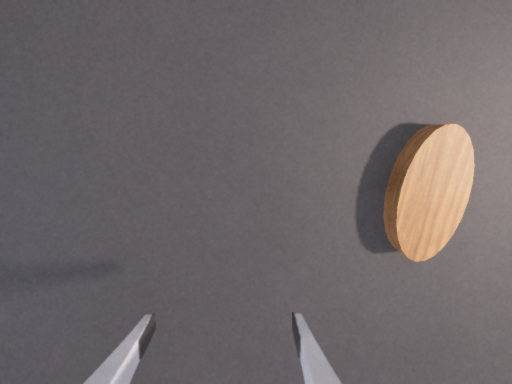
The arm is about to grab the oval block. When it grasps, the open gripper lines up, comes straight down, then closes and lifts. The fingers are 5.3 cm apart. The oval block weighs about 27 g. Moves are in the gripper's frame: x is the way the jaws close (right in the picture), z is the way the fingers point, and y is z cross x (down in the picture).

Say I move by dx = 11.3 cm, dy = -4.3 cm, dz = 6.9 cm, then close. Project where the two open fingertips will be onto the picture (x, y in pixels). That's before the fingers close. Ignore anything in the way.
(382, 184) and (472, 184)

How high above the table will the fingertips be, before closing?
1.0 cm

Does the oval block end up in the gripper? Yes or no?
Yes

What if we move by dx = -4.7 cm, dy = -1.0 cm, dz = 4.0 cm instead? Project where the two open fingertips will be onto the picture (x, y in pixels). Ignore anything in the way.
(83, 257) and (190, 257)

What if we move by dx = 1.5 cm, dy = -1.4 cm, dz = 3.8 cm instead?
(206, 251) and (313, 251)

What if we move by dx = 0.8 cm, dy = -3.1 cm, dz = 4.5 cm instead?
(193, 214) and (297, 214)

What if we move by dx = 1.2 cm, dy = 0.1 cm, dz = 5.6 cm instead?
(205, 265) and (300, 265)

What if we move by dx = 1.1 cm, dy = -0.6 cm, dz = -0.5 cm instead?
(181, 314) and (323, 313)

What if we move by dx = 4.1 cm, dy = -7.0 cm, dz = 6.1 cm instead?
(257, 136) and (356, 136)

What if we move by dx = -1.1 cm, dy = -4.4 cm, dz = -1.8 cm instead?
(95, 223) and (267, 223)

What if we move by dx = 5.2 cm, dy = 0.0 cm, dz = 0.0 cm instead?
(288, 320) and (423, 319)
